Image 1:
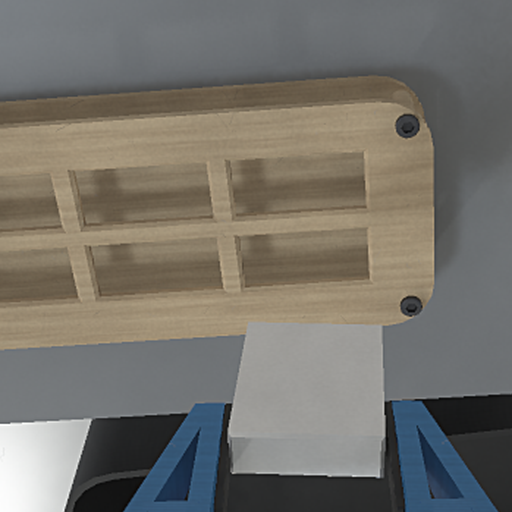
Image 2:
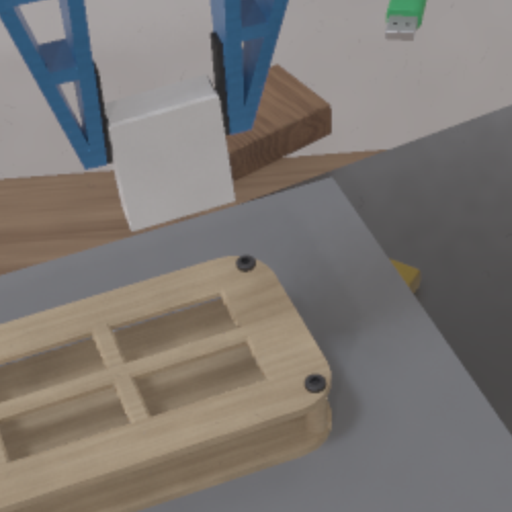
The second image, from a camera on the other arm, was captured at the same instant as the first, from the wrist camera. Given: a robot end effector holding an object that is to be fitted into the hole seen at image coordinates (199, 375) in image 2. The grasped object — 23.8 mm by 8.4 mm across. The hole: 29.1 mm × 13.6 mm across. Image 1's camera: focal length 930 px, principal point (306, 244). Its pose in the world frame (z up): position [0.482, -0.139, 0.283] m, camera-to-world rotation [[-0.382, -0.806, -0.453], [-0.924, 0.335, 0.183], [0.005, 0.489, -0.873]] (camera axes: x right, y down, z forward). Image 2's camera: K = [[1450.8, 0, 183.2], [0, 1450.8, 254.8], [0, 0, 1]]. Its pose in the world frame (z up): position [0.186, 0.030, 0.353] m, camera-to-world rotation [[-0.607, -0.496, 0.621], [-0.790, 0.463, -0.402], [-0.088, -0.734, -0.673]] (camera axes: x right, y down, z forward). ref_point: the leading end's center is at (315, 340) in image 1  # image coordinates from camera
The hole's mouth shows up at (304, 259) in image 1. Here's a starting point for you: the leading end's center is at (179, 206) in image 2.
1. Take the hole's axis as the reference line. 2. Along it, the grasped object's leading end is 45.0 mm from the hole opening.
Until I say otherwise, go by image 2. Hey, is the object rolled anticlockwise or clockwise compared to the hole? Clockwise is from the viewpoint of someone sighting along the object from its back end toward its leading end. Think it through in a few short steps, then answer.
Across its leading end, its midline runs from (130, 220) to (227, 192)
Matched to the hole, that would run from (131, 222) to (226, 190)
So it's rolled about 4° clockwise
So: Clockwise
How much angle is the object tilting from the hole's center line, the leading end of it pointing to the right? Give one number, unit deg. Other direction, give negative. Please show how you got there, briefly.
Leading end at (179, 206)
30 mm back along its center line: (158, 99)
If it were straight, that would be at (166, 96)
The difference has a component of 7.8 px to the left
At about 4.83 px/mm, that's 7.8 / 4.83 = 1.6 mm
Its back end leans asin(1.6 / 30) = 3° that way, so its leading end points to the right
So: 3
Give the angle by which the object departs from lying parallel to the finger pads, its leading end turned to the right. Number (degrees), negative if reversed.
3
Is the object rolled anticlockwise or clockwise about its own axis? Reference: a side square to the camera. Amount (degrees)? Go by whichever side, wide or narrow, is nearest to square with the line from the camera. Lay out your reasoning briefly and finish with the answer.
Across its leading end, its midline runs from (130, 220) to (227, 192)
Square to the camera, that would run from (128, 216) to (229, 196)
So it's rolled about 8° anticlockwise
So: 8° anticlockwise
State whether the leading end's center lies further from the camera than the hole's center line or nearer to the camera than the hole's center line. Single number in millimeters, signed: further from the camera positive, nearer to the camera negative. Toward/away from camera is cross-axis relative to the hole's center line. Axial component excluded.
9.5
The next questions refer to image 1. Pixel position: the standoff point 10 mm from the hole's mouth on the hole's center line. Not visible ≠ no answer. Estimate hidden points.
(305, 283)
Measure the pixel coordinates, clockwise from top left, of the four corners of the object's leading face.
(251, 322), (378, 325), (377, 358), (253, 355)
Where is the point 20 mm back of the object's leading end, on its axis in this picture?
(309, 413)
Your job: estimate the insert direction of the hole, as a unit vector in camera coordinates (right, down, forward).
[0.00, -0.49, 0.87]
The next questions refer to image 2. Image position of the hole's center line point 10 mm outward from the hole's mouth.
(195, 346)
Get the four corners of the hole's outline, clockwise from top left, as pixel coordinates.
(132, 374), (246, 338), (266, 376), (150, 414)
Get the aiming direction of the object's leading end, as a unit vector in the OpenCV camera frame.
[0.14, 0.71, 0.69]
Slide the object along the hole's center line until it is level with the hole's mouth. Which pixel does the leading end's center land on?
(195, 347)
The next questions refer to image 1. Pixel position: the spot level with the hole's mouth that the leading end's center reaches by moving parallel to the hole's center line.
(312, 223)
